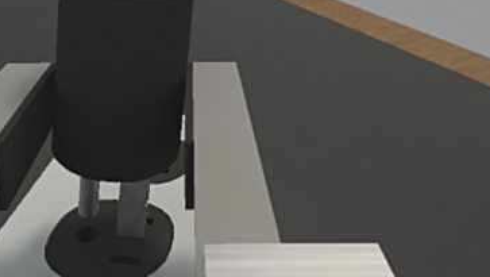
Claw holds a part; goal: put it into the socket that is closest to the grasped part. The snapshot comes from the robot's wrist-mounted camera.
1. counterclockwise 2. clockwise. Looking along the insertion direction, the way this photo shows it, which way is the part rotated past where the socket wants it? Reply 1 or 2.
1
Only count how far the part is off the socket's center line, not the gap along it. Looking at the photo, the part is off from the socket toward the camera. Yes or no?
No
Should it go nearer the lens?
Yes
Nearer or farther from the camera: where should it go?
nearer
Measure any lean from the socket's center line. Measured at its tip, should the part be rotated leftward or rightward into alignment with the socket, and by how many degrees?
Rightward, 5.1°
